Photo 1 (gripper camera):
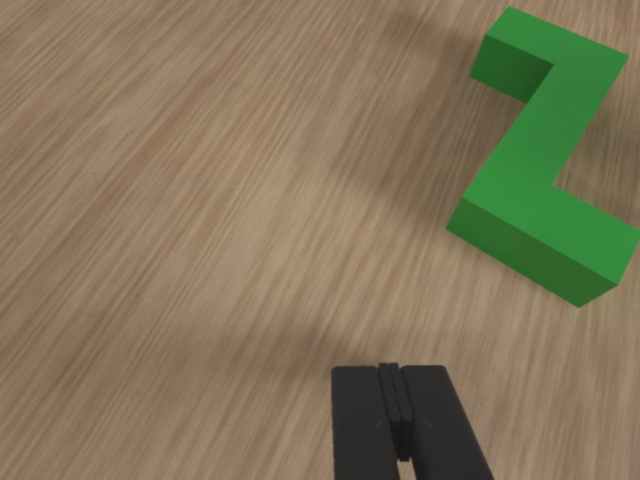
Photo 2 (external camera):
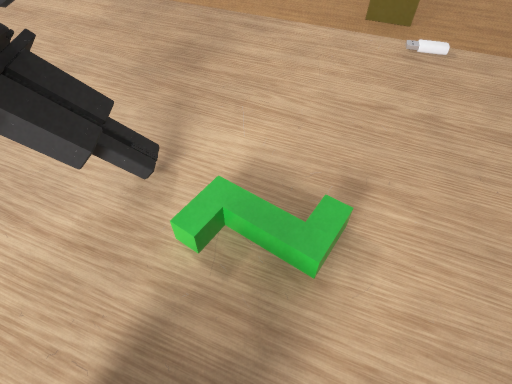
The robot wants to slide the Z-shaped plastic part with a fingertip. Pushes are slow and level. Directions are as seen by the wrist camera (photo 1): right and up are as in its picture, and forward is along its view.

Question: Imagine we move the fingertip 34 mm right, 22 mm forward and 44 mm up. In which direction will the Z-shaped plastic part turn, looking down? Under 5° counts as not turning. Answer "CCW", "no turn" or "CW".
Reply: no turn

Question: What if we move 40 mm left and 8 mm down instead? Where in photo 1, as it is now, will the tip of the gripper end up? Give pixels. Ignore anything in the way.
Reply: [213, 414]

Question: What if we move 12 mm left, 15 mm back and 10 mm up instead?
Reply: [338, 354]
